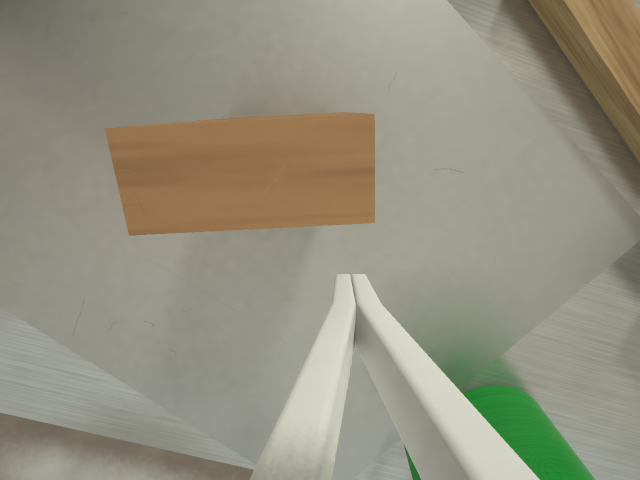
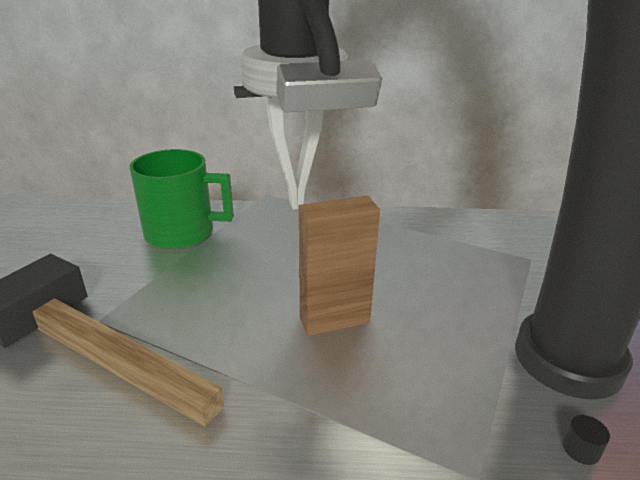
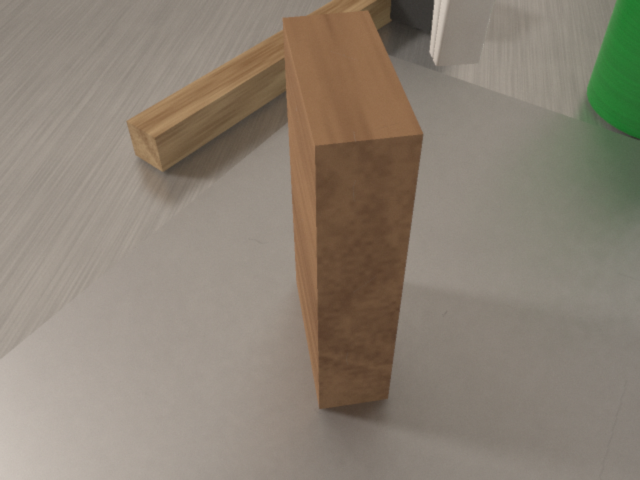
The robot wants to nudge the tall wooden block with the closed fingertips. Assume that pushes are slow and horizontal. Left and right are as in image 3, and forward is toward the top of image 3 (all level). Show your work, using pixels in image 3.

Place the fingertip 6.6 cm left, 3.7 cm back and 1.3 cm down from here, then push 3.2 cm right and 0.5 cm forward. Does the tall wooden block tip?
Center of mass: [341, 229]
Path: [243, 162] to [352, 150]
The push is 9.5 cm up, and the edge of the base is 1.3 cm past the center of mass.
Tipping takes table friction over about 0.1, and most tables have more.
Answer: Yes.
